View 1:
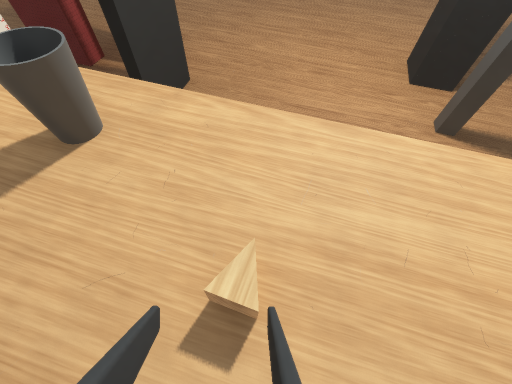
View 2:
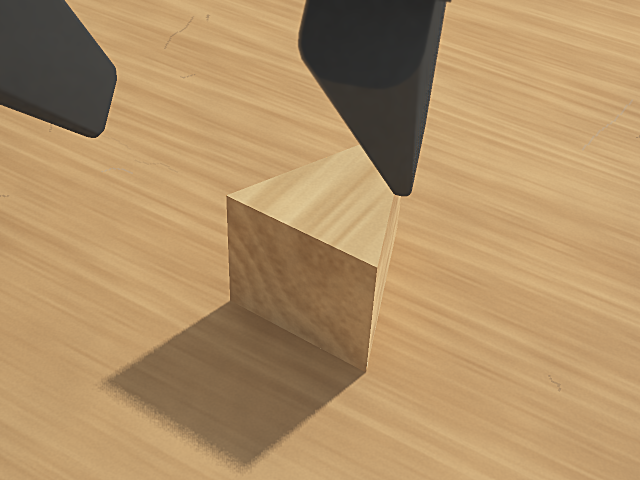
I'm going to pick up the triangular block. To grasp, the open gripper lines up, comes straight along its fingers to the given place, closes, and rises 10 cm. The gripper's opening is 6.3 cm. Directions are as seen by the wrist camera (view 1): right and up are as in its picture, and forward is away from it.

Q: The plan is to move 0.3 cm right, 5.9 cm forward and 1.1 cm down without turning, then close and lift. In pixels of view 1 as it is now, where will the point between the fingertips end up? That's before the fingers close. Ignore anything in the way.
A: (230, 294)

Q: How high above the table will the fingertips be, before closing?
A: 2.6 cm

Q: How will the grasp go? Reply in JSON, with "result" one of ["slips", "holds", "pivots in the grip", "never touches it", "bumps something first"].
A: {"result": "holds"}
